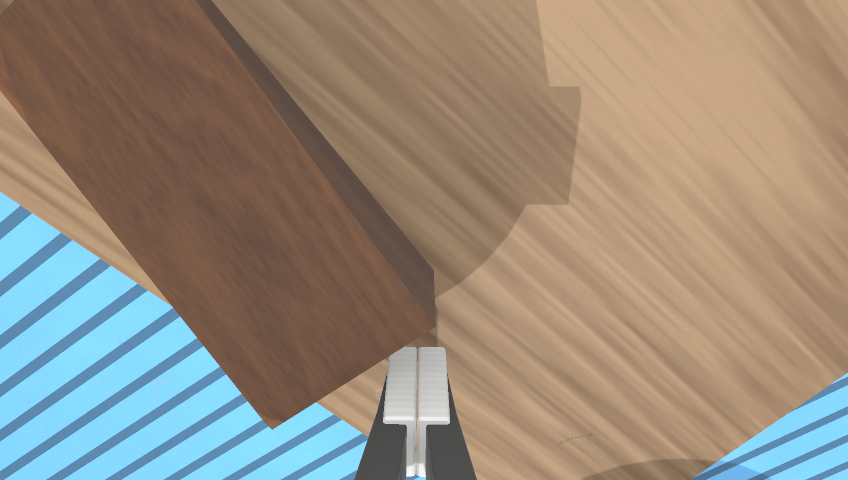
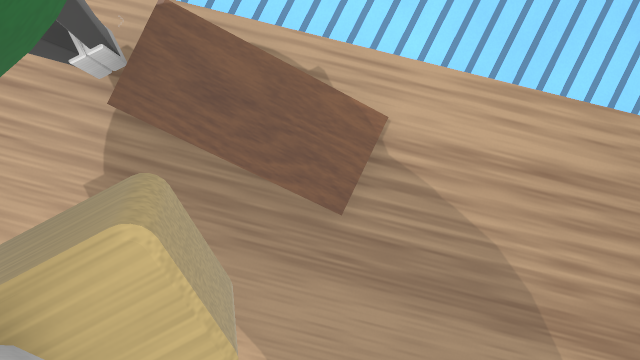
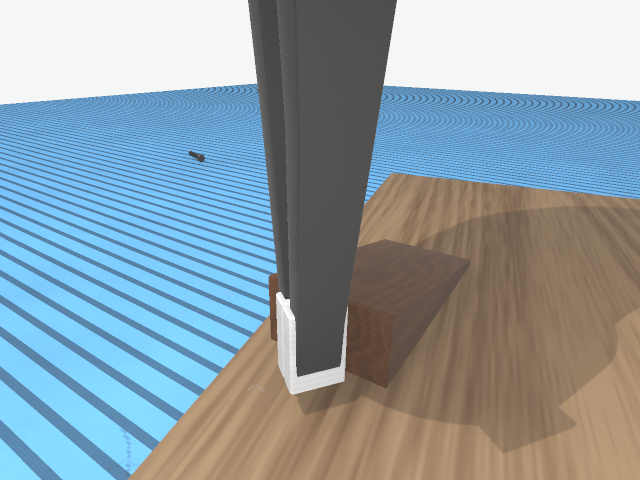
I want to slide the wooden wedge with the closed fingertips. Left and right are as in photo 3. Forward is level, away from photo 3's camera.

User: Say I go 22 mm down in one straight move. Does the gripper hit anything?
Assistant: Yes
